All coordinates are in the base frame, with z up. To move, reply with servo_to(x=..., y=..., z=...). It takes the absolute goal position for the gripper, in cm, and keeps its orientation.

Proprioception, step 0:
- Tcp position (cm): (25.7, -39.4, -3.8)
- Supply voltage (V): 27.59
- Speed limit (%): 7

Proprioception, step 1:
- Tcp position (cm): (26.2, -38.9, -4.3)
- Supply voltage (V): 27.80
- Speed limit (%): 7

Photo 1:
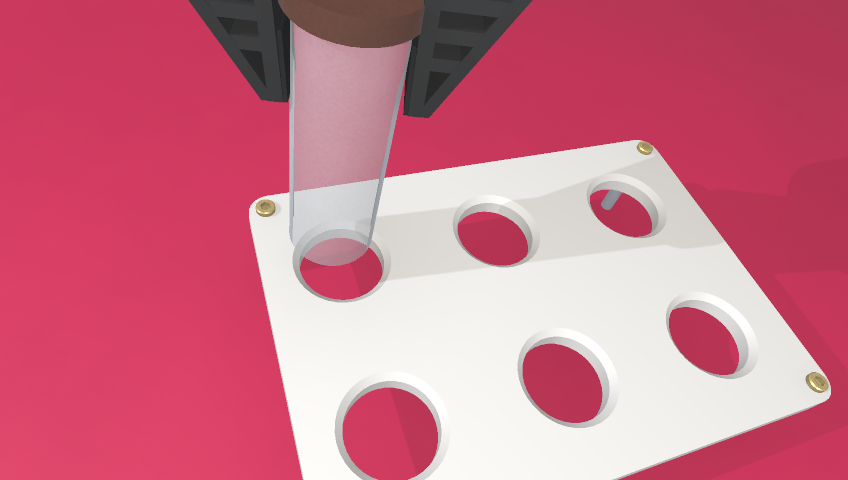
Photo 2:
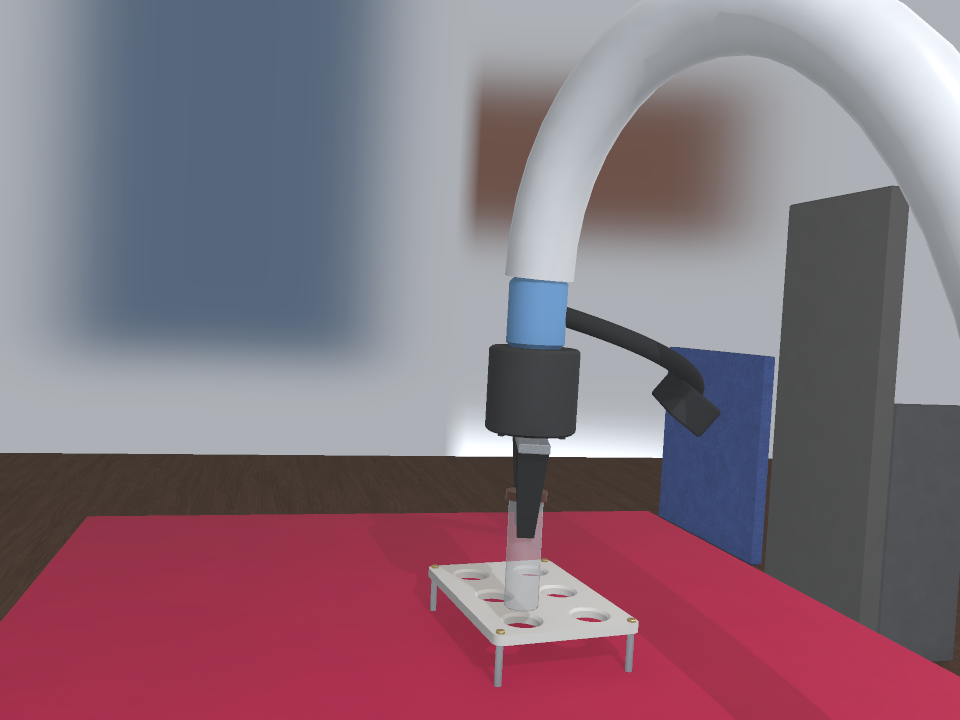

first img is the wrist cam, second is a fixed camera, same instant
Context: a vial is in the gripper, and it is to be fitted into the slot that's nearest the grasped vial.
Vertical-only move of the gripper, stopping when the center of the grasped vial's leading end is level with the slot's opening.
servo_to(x=26.2, y=-38.9, z=-5.4)
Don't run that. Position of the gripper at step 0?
(25.7, -39.4, -3.8)
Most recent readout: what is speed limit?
7%
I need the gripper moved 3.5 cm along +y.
servo_to(x=26.2, y=-35.4, z=-4.3)
